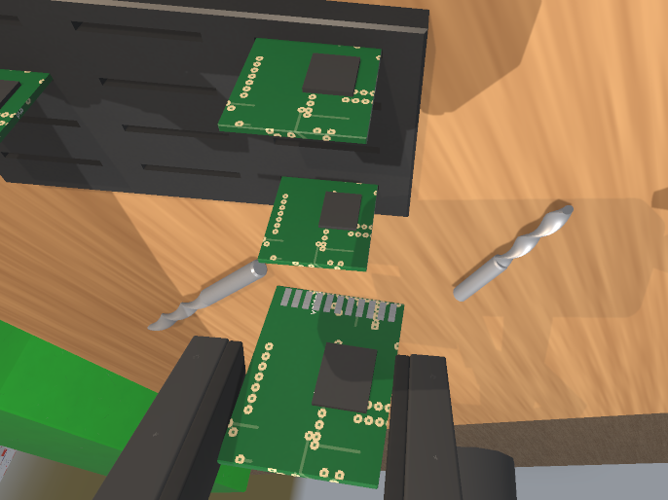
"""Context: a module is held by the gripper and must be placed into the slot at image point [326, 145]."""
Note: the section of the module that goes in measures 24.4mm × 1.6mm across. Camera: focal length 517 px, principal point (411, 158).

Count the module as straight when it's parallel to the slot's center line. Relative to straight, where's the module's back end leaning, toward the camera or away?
It's leaning toward the camera.

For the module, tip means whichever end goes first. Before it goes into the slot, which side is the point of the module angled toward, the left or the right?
It's angled toward the right.

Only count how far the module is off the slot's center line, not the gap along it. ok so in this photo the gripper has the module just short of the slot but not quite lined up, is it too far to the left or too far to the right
too far to the right

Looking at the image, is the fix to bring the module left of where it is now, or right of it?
The fix is to bring it left.

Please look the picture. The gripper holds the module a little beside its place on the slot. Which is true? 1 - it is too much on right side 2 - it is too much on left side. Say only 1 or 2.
1
